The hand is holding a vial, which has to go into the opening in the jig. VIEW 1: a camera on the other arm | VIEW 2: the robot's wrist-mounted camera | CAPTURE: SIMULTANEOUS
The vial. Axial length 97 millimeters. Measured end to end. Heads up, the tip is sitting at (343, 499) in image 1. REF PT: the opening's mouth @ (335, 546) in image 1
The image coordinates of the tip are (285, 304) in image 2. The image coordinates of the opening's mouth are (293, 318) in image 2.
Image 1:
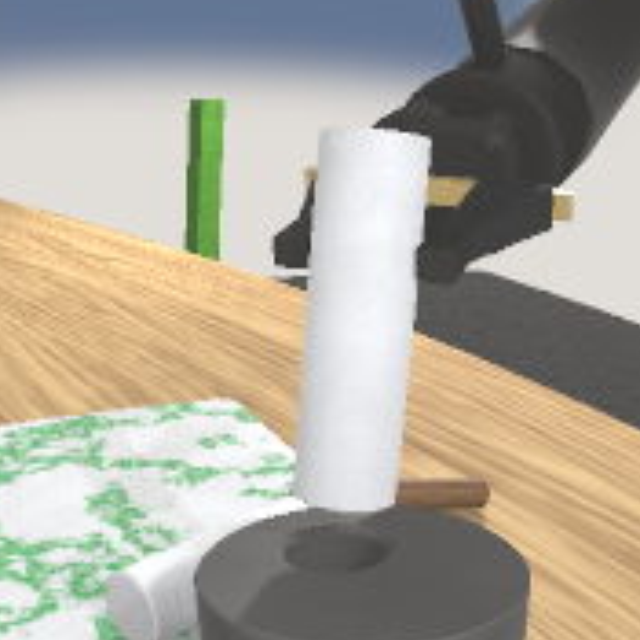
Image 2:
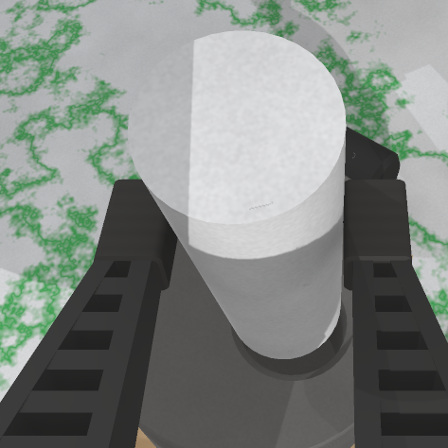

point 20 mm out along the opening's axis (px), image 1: (334, 478)
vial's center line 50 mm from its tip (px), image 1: (360, 313)
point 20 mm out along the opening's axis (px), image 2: (294, 292)
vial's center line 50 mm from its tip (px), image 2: (268, 239)
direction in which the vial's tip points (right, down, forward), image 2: [0.00, 0.37, 0.93]
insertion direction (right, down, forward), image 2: [-0.07, 0.47, 0.88]
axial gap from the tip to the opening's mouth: 14 mm
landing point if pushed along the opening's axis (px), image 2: (284, 321)
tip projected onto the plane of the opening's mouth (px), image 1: (344, 546)

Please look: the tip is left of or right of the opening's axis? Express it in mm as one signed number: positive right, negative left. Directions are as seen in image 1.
2

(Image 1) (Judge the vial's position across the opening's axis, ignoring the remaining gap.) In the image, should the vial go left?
Yes

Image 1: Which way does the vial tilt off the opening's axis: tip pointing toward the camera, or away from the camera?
toward

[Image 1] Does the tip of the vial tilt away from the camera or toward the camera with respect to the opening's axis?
toward
